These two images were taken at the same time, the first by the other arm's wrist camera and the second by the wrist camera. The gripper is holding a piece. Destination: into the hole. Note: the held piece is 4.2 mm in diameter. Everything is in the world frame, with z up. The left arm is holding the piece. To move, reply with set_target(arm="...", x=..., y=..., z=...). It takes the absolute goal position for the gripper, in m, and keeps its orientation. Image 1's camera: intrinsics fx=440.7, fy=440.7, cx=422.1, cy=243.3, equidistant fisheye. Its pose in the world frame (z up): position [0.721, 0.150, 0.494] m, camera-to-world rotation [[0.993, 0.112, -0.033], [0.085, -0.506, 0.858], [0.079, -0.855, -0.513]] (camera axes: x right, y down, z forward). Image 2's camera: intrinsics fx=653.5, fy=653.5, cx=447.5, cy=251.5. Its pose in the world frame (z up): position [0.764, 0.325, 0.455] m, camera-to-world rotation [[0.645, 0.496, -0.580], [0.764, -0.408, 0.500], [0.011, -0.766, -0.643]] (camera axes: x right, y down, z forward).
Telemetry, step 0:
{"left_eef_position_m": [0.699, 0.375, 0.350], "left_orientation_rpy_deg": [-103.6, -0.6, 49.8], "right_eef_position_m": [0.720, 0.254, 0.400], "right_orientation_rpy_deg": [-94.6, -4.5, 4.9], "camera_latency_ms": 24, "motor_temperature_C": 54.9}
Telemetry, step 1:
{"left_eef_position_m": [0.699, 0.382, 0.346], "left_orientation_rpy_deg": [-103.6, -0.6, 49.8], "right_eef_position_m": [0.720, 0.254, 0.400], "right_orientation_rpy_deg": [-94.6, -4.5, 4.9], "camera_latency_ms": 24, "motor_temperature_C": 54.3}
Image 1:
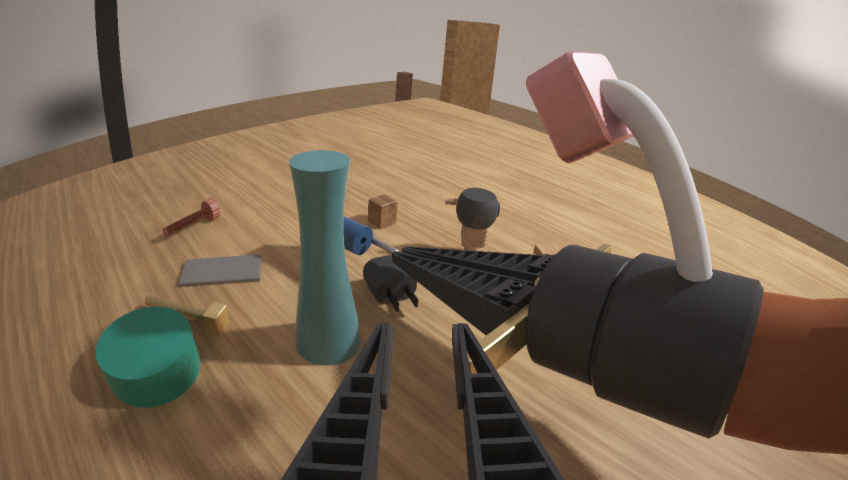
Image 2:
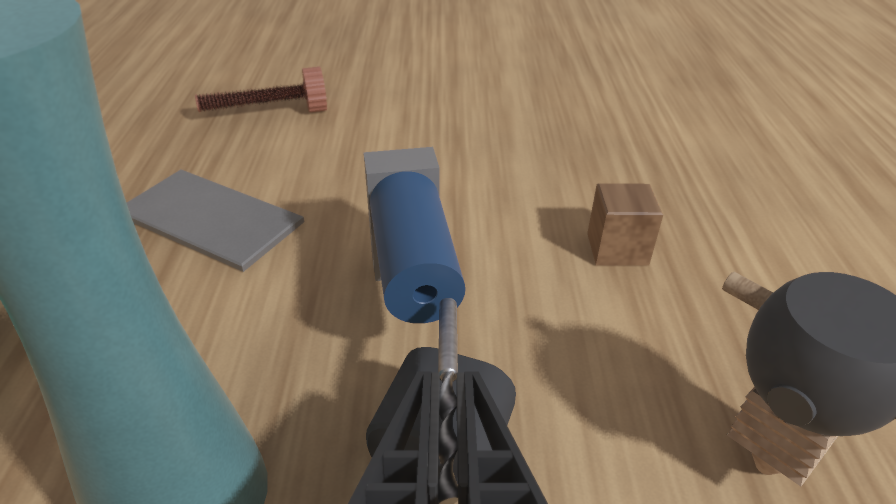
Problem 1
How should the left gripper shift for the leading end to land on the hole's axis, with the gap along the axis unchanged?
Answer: set_target(arm="left", x=0.696, y=0.378, z=0.346)
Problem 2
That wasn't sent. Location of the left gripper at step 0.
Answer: [0.699, 0.375, 0.350]
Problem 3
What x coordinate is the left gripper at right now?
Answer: 0.699 m
